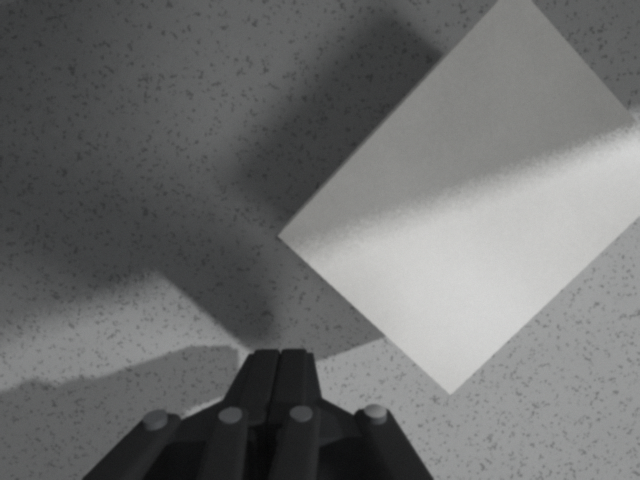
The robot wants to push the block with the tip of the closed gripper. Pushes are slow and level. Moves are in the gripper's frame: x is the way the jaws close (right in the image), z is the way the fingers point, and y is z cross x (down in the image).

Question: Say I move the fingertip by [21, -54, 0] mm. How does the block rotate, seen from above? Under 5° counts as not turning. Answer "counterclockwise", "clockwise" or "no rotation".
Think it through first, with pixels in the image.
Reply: The push goes from [281, 377] to [350, 193].
In the image, it goes mostly up.
The center of mass is at [446, 201]. Projected to the push's height, it's at [450, 202].
The push's line passes left of the center of mass.
Pushing up, left of the center of mass, turns it clockwise.
Answer: clockwise
